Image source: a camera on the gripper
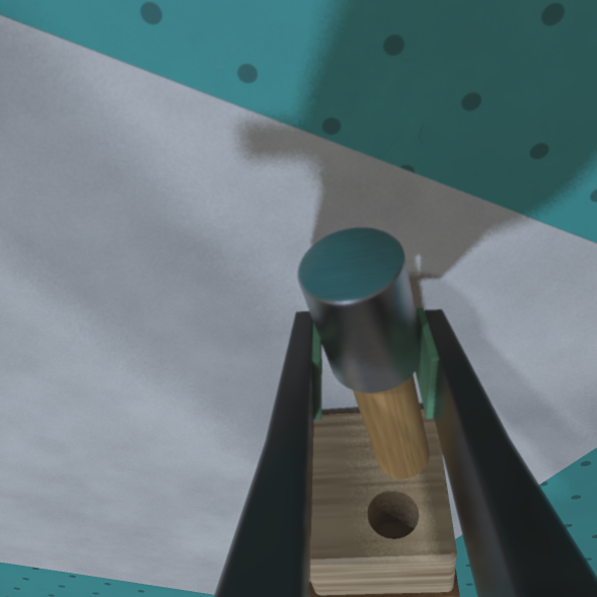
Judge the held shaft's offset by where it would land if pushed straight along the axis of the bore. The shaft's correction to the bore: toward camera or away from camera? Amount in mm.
Toward camera, 10.2 mm.
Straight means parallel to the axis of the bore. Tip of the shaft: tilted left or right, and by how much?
Right by 6°
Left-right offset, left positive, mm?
-4.8 mm
